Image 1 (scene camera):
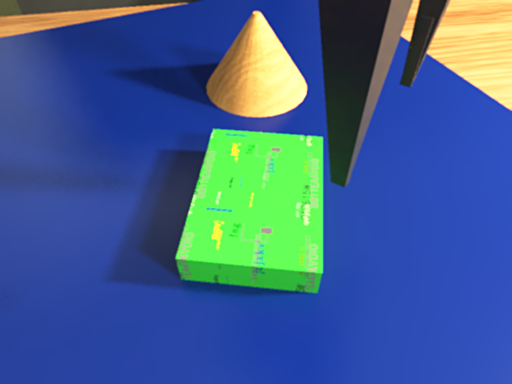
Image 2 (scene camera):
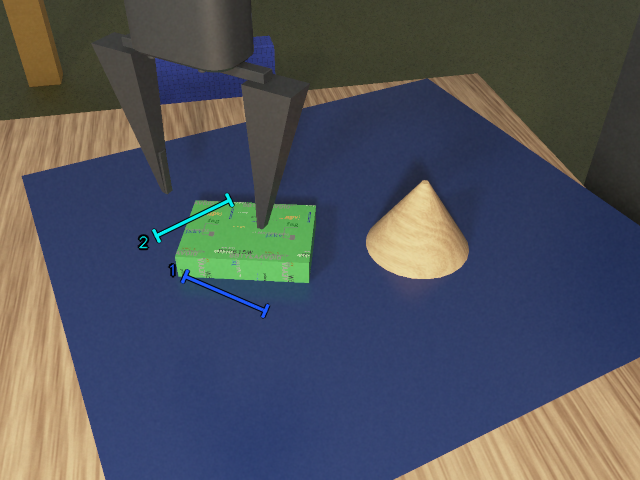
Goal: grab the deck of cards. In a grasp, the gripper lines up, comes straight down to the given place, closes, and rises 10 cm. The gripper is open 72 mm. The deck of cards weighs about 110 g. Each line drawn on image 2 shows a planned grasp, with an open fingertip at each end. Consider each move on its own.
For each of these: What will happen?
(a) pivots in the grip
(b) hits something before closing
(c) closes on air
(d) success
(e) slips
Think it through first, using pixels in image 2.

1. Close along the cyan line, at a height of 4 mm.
Open fingertips: (156, 235) and (229, 200)
Way in: clear.
The fingers overlap it by 16 mm from their tips.
They meet a corner or a slope.
That's too steep for friction to hold.
Answer: e

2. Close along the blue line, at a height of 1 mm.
Open fingertips: (185, 276) and (265, 310)
Way in: a finger hits the deck of cards at (179, 257).
Answer: b
